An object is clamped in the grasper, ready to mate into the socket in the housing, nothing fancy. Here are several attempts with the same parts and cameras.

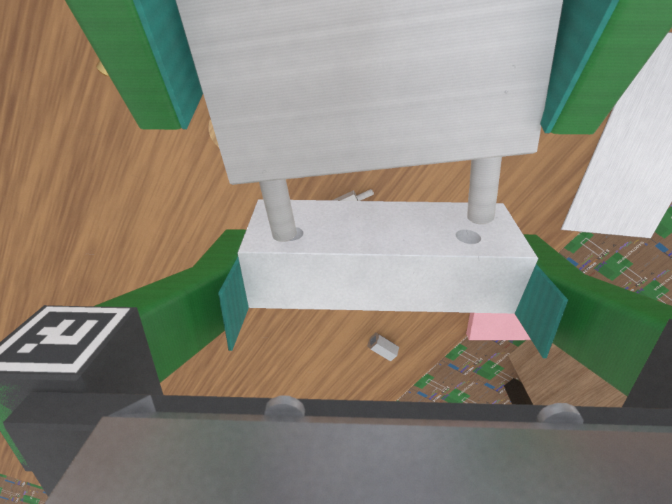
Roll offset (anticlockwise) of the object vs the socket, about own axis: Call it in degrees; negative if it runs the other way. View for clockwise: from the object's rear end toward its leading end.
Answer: 0
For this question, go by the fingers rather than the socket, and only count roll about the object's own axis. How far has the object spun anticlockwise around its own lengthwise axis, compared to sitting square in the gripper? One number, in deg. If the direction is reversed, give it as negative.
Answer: 0
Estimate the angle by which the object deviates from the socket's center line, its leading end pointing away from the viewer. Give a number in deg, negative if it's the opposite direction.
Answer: -4
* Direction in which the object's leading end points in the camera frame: [0.12, 0.83, 0.54]
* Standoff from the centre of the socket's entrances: 0.61 cm

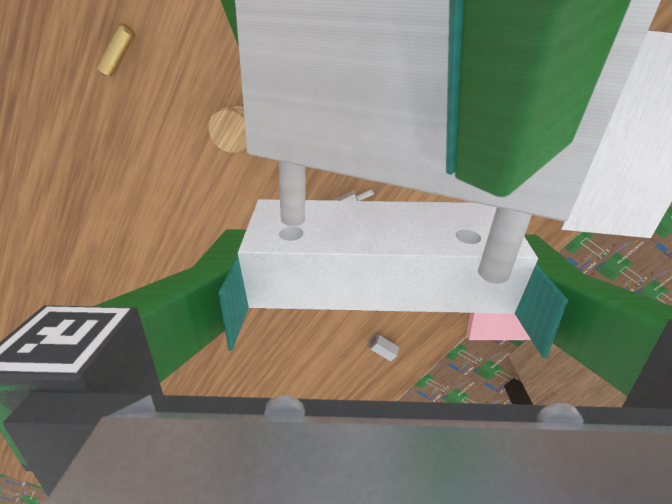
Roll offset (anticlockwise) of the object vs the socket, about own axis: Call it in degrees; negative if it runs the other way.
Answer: -24
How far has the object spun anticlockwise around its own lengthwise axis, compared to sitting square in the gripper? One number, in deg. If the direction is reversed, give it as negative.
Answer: 26
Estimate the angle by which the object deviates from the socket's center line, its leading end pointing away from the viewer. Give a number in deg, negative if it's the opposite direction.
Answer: -6
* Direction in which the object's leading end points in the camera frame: [-0.05, 0.85, 0.53]
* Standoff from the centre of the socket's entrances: 0.64 cm

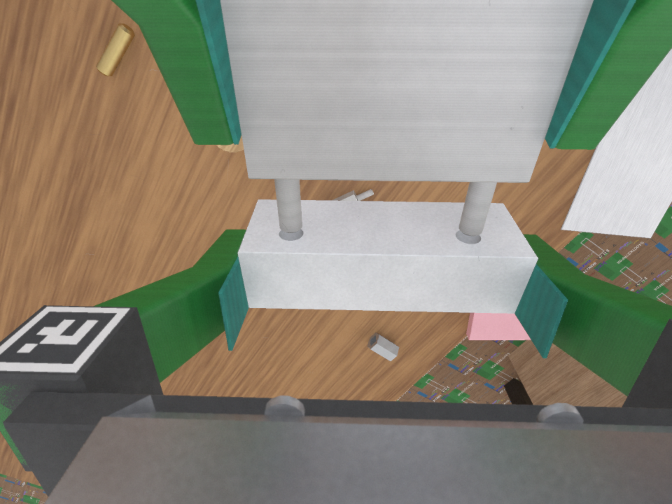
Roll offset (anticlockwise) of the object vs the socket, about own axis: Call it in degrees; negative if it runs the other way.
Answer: 0
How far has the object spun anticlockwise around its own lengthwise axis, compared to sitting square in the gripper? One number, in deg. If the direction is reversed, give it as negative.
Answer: 0
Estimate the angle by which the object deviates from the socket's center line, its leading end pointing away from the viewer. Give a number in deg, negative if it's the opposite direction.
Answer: 0
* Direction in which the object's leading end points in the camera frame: [0.00, 0.79, 0.62]
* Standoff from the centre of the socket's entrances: 0.17 cm
